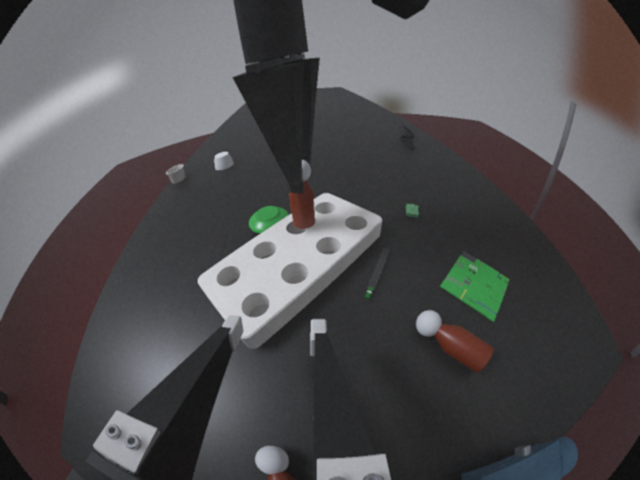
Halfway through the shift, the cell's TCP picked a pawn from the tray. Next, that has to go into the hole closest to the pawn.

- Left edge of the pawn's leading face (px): [293, 223]
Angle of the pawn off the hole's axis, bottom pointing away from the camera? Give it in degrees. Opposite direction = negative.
-2
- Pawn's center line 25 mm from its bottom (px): [302, 200]
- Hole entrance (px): [297, 226]
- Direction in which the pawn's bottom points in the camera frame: [0.04, 0.75, 0.66]
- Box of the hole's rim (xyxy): [285, 219, 308, 234]
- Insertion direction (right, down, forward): [0.06, 0.73, 0.68]
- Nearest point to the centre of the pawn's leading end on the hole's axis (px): [296, 223]
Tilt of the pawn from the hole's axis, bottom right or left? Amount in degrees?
Left, 2 degrees
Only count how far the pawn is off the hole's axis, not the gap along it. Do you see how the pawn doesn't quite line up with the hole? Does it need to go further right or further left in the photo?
It needs to go further left.
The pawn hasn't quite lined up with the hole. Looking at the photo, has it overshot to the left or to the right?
It has overshot to the right.
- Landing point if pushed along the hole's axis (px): [304, 225]
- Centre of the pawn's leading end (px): [304, 222]
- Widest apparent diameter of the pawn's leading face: 22 px
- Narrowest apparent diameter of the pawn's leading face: 13 px
